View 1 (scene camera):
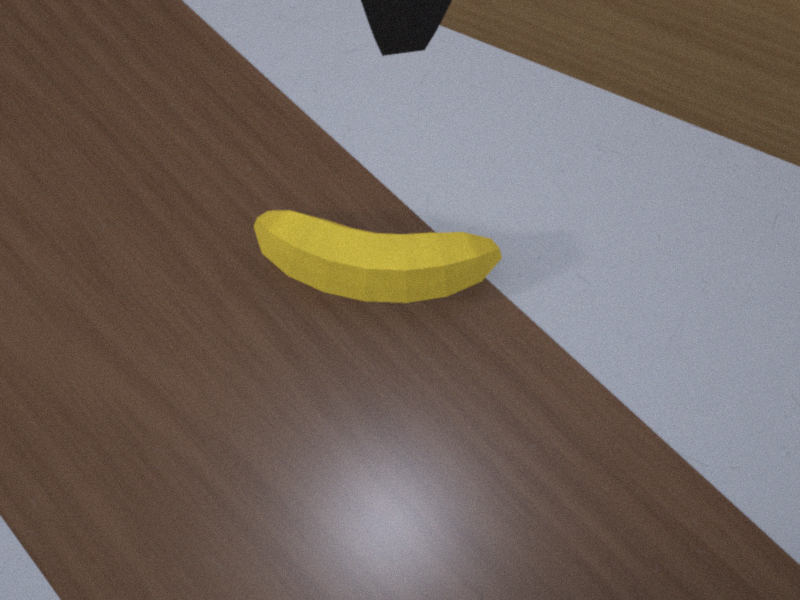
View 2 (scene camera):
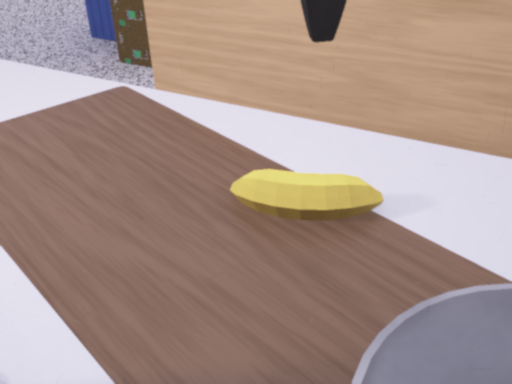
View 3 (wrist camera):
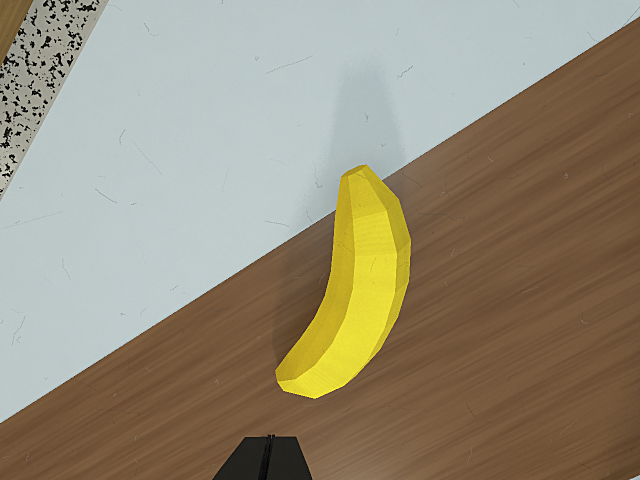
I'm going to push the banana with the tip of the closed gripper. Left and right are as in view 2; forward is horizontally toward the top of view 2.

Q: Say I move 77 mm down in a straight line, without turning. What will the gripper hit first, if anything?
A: Nothing
